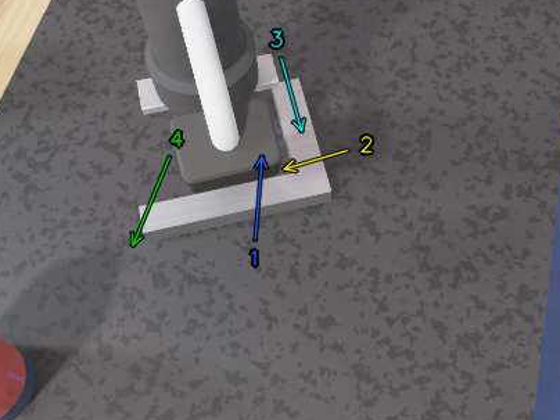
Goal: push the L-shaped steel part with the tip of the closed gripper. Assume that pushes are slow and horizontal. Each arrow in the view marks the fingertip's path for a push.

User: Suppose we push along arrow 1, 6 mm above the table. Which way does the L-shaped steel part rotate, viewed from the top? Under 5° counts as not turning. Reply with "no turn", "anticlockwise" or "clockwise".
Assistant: no turn
